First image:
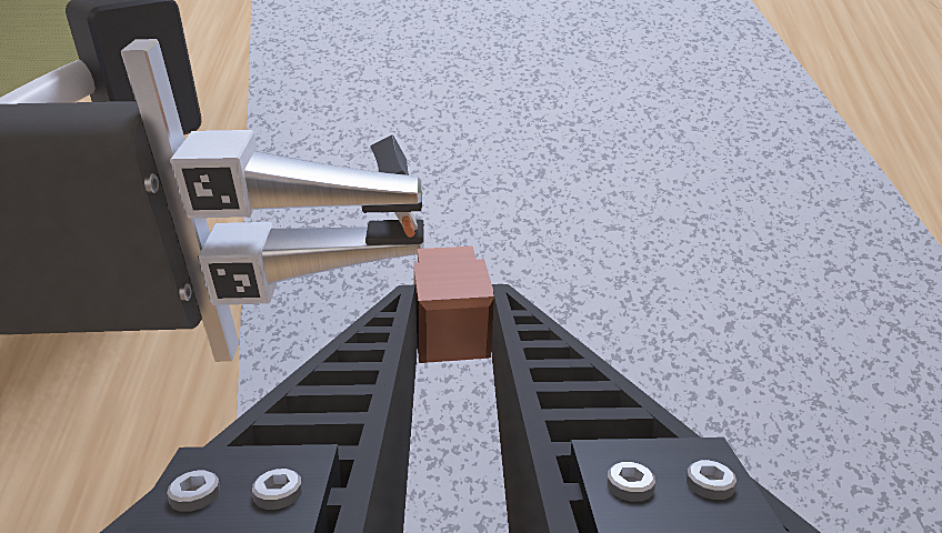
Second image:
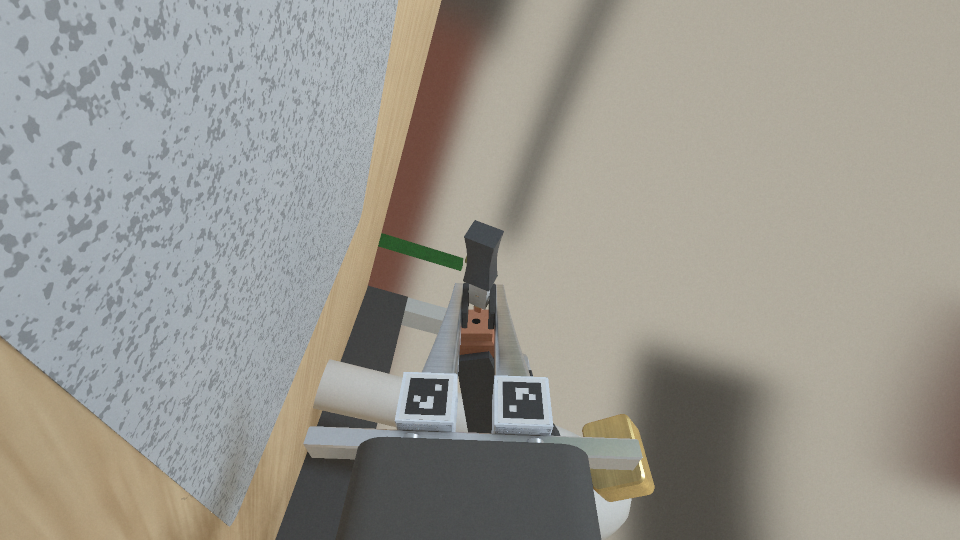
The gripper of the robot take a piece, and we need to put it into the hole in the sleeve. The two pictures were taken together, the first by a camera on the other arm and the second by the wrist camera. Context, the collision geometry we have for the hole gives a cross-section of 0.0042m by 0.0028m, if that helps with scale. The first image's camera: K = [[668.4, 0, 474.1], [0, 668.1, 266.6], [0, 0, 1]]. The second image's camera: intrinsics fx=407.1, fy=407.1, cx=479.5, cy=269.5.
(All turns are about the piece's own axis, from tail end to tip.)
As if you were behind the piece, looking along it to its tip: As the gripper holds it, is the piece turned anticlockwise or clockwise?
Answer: clockwise
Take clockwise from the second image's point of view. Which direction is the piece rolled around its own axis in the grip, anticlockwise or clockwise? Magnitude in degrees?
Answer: 23° clockwise
